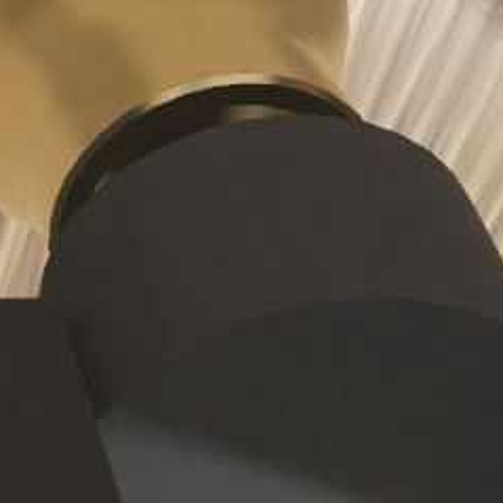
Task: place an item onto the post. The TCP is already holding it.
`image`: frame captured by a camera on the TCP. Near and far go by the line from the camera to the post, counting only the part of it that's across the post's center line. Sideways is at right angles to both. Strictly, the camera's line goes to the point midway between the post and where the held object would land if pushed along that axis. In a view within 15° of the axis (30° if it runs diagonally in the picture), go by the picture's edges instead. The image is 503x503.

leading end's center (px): x=251, y=286
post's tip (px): x=216, y=224
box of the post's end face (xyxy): [57, 83, 381, 349]
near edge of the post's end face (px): x=156, y=106
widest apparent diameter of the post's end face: 335 px
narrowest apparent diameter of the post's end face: 252 px
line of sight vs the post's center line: 38°
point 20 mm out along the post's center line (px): x=294, y=375
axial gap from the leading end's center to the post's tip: 9 mm
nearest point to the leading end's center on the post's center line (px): x=250, y=290
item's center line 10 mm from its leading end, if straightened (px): x=292, y=365
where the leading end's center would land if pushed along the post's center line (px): x=218, y=220
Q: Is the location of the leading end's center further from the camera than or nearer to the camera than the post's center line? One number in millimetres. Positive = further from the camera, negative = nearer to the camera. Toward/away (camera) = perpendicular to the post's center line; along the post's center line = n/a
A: 0
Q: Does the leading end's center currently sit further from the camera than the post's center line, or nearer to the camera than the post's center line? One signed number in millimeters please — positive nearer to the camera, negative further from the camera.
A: 0
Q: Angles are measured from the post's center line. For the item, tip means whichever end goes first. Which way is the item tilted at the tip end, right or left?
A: Right
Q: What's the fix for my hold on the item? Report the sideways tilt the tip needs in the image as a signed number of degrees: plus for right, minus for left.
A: -5°
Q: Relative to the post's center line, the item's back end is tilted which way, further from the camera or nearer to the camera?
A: further
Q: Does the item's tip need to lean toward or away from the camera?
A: It needs to lean away from the camera.
